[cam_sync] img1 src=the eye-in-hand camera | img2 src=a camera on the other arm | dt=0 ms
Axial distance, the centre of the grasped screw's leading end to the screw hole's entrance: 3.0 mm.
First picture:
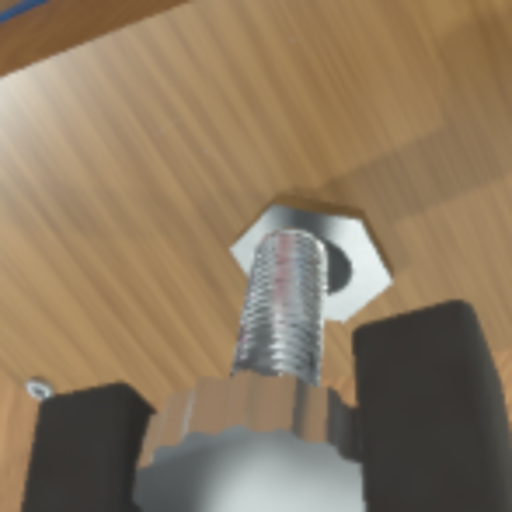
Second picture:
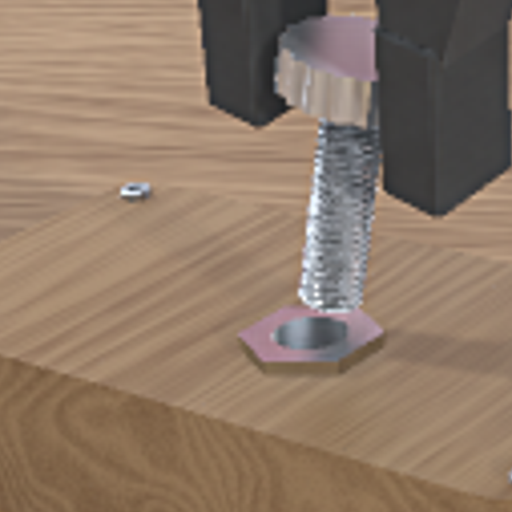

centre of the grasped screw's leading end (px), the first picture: [290, 257]
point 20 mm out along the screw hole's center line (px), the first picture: [266, 410]
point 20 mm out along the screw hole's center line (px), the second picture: [296, 179]
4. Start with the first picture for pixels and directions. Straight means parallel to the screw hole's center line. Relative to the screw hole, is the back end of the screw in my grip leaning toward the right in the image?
Yes
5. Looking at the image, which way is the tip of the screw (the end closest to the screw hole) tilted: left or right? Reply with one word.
left
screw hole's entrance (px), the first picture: [310, 266]
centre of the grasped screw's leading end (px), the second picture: [330, 298]
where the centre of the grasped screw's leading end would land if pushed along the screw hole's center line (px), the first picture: [296, 239]
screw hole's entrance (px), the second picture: [311, 332]
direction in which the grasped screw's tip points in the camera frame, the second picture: [-0.14, 0.87, 0.48]
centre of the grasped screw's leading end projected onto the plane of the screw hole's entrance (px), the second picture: [332, 320]
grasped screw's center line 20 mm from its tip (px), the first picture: [273, 392]
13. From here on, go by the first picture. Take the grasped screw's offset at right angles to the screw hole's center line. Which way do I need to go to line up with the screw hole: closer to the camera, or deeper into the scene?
Deeper into the scene.
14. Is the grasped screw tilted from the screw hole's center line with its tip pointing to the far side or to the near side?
far side
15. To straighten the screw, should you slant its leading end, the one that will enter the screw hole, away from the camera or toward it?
toward
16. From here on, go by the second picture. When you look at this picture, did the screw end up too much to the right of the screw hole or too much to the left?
right
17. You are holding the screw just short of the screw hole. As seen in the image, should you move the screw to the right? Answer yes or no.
No
